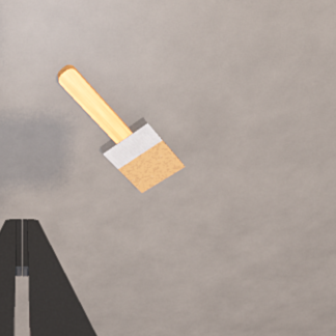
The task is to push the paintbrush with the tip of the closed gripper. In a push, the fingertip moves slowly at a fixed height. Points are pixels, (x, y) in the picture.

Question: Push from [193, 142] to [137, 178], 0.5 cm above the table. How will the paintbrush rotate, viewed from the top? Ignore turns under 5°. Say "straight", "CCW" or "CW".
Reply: CW
